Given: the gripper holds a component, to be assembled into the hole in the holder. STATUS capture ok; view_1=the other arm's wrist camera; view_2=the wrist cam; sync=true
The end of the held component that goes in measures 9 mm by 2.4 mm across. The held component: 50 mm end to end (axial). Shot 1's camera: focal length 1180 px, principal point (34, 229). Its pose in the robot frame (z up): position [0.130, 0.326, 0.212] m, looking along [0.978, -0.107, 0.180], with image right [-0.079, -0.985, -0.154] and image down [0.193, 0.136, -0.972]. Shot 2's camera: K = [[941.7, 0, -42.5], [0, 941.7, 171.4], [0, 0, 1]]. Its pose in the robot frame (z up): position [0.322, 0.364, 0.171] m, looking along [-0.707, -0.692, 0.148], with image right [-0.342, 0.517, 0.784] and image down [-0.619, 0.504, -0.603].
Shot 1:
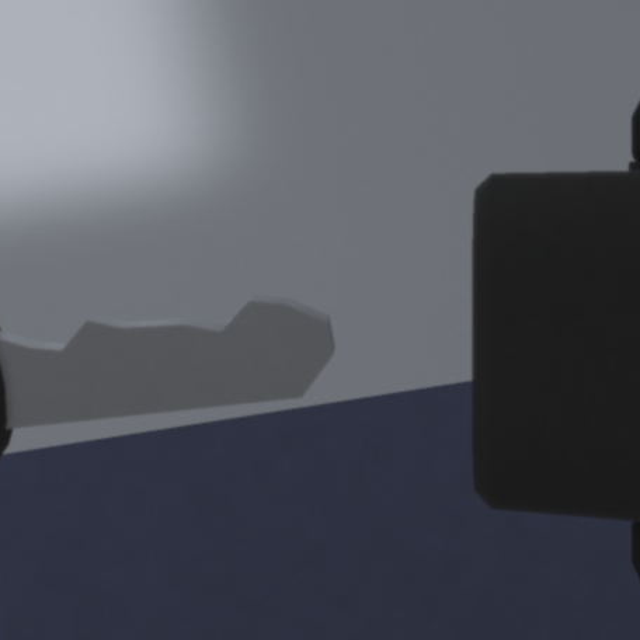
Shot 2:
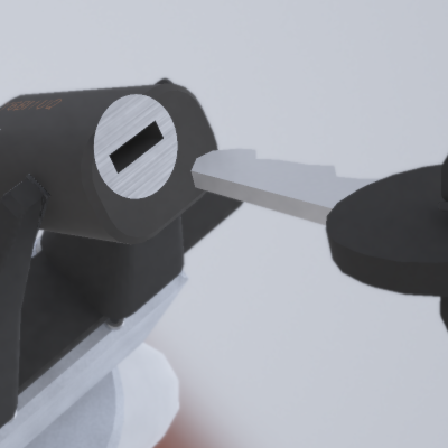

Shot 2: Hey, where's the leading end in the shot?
(206, 162)
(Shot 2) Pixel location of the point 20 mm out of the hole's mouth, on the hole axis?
(237, 148)
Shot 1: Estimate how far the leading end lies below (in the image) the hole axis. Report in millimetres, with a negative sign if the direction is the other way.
-1.4
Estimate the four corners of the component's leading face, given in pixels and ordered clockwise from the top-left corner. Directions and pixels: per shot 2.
(196, 158), (212, 150), (216, 166), (200, 174)
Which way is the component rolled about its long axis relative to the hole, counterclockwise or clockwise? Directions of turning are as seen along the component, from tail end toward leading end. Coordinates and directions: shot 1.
clockwise
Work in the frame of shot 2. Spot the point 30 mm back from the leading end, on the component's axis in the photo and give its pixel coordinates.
(379, 205)
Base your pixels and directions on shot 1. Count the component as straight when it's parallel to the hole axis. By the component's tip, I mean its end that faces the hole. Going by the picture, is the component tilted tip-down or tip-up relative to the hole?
tip-up
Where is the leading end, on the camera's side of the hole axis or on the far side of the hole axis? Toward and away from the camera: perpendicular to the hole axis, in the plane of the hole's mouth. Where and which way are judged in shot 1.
camera's side
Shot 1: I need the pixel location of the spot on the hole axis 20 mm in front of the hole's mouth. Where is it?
(229, 348)
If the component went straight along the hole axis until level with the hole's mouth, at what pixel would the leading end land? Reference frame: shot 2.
(154, 160)
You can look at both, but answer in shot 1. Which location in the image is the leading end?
(331, 335)
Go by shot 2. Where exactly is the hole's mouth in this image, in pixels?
(136, 146)
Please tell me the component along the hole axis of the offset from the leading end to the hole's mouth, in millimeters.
10.9 mm
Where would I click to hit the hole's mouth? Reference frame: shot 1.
(478, 358)
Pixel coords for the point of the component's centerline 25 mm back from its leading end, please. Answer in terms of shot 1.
(39, 371)
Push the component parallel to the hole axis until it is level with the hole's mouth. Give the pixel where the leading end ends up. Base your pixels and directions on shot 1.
(477, 340)
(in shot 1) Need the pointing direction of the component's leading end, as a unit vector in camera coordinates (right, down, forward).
[0.93, -0.15, -0.33]
